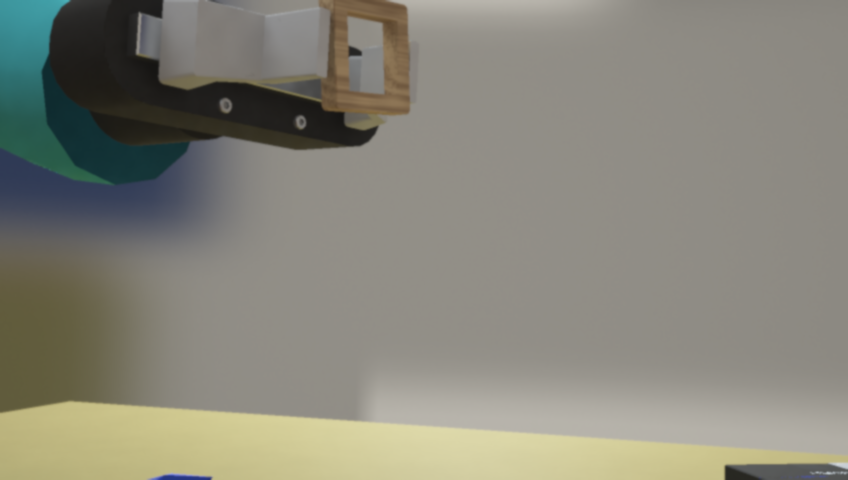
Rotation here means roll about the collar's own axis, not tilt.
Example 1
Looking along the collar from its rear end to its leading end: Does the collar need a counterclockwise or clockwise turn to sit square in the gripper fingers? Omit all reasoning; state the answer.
Counterclockwise
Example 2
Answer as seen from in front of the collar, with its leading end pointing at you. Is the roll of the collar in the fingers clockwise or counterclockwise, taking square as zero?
Counterclockwise
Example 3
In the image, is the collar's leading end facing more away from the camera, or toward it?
Toward
